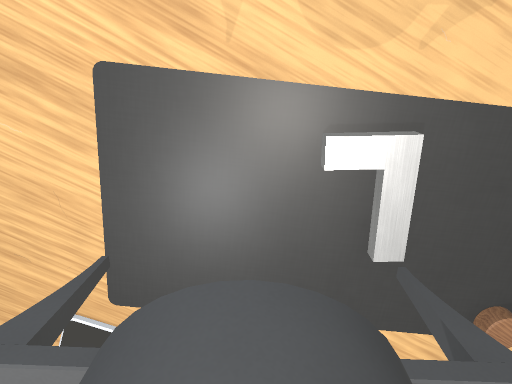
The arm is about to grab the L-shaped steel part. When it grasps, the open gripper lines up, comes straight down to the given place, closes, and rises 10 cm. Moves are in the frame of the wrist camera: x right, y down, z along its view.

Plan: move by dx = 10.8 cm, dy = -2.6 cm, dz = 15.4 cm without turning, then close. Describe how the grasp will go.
It's held firmly, and lifts cleanly.

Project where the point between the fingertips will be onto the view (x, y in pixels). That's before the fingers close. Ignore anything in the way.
[381, 192]

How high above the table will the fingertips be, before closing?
1.0 cm

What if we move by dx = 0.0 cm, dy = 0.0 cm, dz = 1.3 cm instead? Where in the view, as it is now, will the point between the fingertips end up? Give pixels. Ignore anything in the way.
[253, 258]

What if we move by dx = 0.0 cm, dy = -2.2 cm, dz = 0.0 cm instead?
[253, 206]

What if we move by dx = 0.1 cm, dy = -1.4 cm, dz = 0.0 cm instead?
[255, 228]

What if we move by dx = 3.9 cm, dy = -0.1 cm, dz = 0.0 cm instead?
[358, 263]
